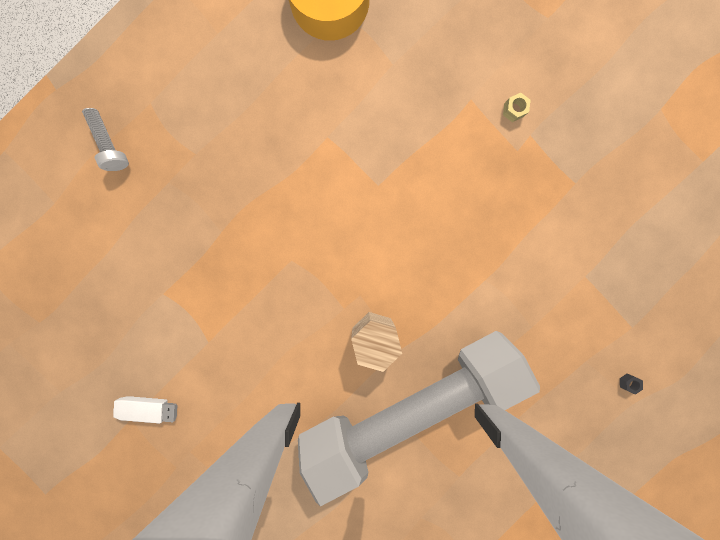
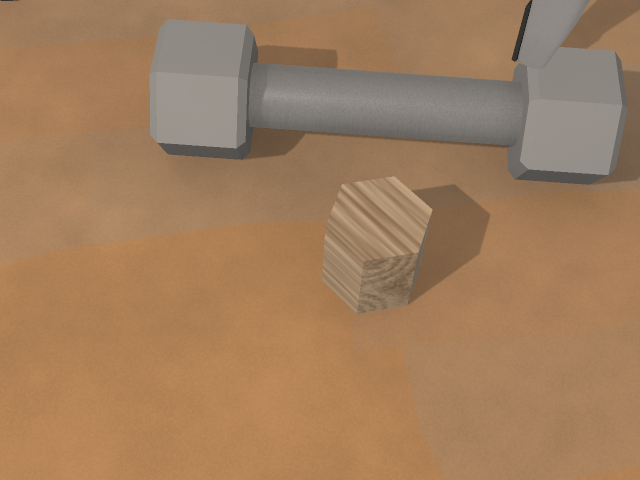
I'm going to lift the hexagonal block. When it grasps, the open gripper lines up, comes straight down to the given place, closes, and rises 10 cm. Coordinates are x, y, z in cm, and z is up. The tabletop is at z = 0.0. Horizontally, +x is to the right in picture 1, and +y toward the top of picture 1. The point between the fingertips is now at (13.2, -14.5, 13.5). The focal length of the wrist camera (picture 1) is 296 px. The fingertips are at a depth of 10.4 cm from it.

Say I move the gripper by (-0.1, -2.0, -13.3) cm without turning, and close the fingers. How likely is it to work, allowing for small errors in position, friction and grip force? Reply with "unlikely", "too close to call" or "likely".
too close to call

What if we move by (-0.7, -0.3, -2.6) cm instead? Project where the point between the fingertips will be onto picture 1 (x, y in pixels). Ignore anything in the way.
(366, 386)

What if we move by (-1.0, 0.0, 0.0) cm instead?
(359, 409)
